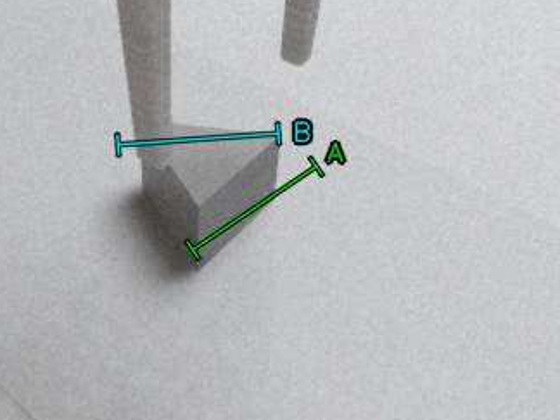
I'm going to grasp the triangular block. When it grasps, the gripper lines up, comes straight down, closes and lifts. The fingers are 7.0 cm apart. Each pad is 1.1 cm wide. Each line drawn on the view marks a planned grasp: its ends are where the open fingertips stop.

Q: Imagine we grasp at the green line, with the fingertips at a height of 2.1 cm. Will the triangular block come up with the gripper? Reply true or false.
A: false
